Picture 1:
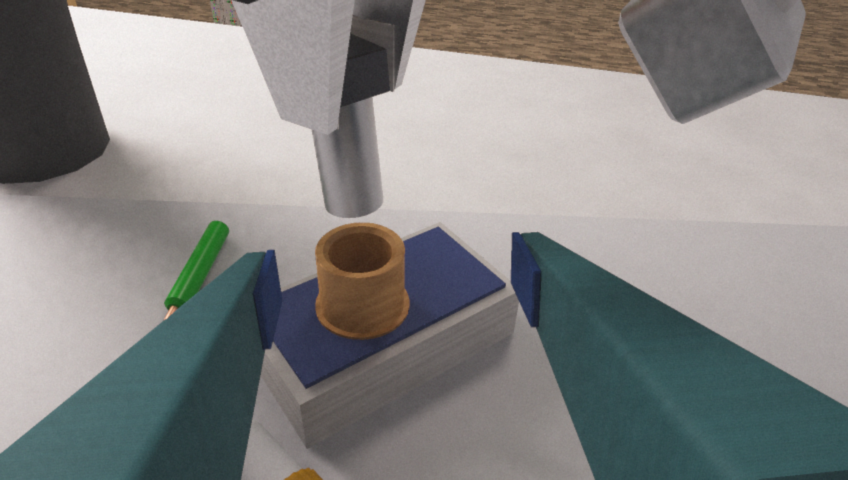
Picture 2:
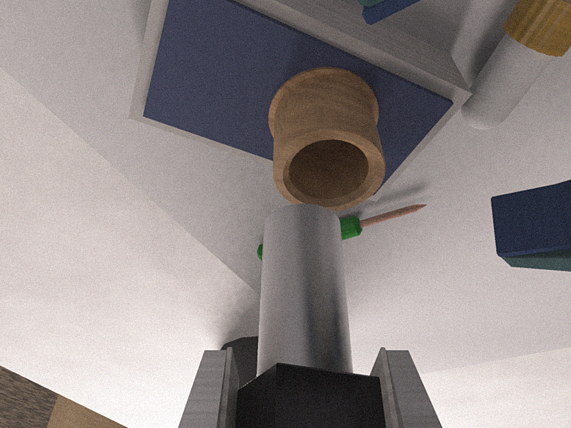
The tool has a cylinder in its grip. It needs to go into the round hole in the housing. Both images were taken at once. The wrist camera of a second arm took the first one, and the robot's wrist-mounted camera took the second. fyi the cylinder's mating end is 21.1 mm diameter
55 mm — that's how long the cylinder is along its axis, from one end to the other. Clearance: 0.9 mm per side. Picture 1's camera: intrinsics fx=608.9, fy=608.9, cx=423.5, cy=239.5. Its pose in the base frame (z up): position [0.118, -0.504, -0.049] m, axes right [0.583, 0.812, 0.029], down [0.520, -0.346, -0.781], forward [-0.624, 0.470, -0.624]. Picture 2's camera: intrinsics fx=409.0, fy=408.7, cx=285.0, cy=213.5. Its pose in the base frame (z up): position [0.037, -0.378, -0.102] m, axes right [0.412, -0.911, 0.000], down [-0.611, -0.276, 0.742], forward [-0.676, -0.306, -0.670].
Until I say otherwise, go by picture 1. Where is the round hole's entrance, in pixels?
(360, 248)
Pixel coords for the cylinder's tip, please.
(354, 201)
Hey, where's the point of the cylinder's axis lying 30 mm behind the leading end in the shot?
(343, 124)
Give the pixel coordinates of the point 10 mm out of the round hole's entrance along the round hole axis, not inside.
(359, 226)
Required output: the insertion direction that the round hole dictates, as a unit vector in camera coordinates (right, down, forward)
[-0.03, 0.78, 0.62]
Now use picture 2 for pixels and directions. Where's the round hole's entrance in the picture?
(328, 175)
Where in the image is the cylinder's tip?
(301, 226)
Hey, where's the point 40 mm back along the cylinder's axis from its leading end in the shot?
(305, 377)
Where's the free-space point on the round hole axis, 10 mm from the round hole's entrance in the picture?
(331, 200)
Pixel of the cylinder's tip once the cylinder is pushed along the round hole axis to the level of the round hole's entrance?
(300, 193)
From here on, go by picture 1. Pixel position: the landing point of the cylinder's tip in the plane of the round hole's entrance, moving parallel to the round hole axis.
(355, 230)
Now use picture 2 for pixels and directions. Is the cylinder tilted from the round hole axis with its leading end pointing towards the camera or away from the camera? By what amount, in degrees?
Towards, 6 deg
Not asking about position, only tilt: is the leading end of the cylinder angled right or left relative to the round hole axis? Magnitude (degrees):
Right, 1 deg
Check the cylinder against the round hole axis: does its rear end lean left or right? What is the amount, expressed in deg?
Left, 1 deg
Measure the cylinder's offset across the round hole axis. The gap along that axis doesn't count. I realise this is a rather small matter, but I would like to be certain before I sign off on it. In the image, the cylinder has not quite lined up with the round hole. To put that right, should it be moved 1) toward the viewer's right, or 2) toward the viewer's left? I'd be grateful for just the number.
1
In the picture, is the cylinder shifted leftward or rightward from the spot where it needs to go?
It's shifted leftward.
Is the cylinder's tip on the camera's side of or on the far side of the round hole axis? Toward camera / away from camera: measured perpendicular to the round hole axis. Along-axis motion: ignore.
Far side
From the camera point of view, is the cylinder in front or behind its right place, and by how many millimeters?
Behind, 7 mm
